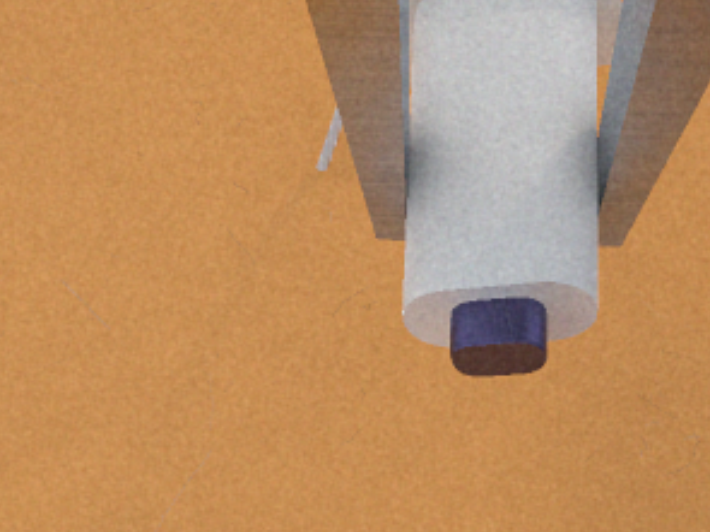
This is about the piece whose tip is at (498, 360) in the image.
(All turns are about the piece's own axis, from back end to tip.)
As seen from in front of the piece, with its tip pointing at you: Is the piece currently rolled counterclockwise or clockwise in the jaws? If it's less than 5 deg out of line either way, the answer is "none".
Counterclockwise

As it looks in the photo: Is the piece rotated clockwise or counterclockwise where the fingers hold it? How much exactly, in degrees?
12 deg counterclockwise

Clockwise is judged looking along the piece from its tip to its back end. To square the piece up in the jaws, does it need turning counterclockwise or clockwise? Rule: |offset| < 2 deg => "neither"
Clockwise

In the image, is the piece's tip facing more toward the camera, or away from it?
Toward
